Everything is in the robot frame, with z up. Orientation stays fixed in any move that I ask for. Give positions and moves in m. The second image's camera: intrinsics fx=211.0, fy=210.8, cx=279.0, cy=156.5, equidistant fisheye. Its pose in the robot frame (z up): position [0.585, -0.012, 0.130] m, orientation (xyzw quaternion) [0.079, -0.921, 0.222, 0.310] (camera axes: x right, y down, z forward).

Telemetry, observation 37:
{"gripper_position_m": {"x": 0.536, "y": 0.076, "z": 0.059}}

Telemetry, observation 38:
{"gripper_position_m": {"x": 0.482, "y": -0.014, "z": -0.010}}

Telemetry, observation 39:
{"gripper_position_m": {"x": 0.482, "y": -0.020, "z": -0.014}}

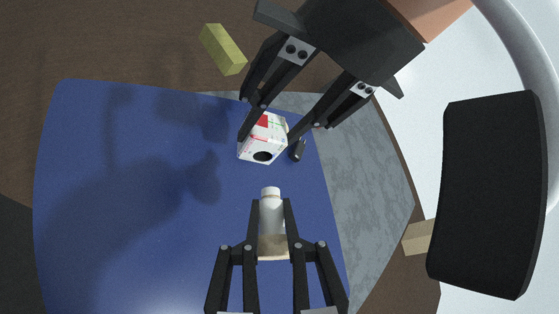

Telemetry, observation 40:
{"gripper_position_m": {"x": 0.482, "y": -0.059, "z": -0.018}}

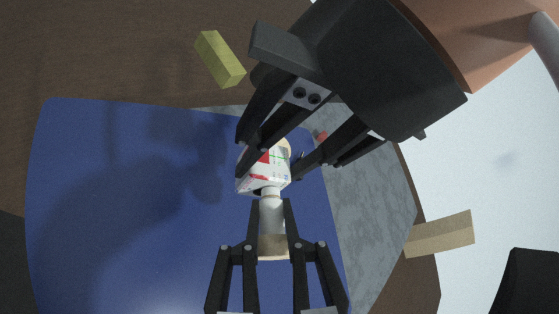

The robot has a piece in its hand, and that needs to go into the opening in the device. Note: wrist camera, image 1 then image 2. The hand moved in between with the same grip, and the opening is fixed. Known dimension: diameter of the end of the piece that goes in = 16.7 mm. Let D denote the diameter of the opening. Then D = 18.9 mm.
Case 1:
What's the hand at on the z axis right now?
-0.018
